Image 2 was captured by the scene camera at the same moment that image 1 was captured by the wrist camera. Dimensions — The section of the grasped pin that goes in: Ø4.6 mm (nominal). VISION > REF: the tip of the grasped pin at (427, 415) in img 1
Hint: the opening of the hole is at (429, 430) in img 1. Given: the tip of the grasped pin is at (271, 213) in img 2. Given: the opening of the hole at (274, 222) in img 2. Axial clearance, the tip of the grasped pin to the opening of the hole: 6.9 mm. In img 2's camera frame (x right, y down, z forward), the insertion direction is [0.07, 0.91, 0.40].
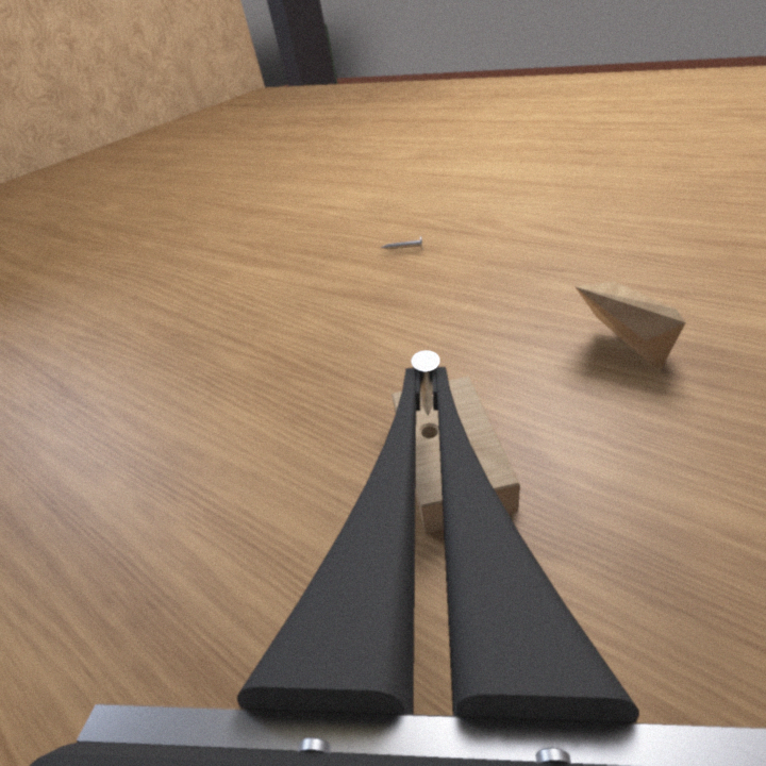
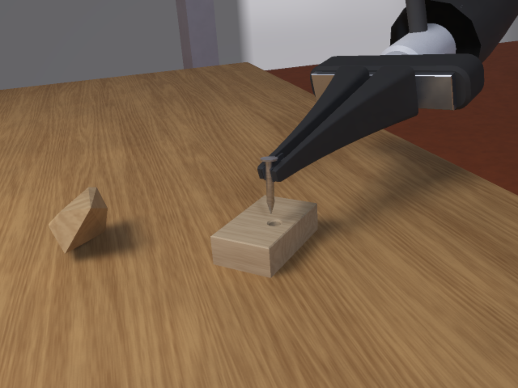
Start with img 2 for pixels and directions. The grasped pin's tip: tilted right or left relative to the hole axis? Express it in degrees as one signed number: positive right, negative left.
-1.3
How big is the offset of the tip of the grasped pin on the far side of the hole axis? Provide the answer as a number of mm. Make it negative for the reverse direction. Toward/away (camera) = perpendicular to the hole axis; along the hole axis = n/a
-1.9
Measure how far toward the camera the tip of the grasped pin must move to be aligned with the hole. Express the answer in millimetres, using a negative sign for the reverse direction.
-1.9
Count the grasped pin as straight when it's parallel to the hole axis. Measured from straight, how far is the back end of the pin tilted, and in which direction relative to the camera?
6.8°, away from the camera
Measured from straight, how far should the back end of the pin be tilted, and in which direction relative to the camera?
6.8°, toward the camera
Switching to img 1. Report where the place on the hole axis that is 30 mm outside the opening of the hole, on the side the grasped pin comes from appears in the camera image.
(422, 378)
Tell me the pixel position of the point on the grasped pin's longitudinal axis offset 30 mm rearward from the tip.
(425, 365)
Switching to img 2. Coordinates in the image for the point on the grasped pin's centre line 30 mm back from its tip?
(269, 162)
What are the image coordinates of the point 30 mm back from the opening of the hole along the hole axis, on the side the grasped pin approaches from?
(271, 175)
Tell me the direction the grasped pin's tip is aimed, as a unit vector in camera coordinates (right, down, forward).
[0.04, 0.96, 0.29]
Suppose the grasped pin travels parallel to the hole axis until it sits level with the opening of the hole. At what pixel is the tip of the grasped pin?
(271, 224)
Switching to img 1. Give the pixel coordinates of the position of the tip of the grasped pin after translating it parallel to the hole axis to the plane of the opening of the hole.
(429, 426)
